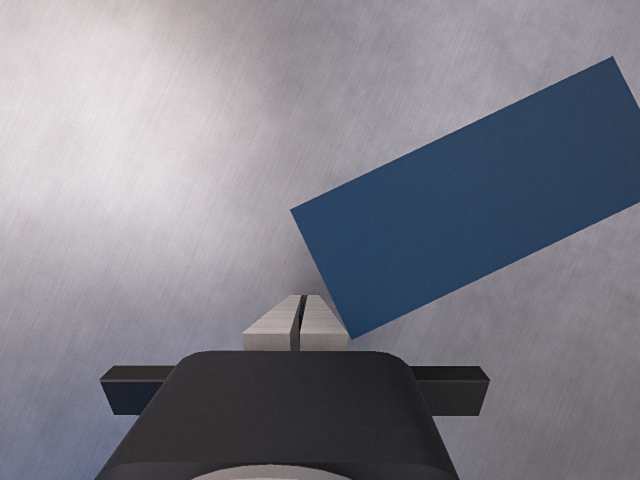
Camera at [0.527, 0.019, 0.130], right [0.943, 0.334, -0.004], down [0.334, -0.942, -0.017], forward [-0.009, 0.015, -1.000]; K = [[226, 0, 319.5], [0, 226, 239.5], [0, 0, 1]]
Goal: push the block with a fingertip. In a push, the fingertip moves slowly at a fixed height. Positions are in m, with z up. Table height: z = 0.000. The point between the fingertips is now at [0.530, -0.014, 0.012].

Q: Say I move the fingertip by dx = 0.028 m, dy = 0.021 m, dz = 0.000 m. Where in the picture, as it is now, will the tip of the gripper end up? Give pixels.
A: [370, 287]

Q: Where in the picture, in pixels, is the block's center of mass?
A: [436, 210]

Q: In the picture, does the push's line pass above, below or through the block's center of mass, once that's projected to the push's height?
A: Below it

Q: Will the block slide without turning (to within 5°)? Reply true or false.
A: false
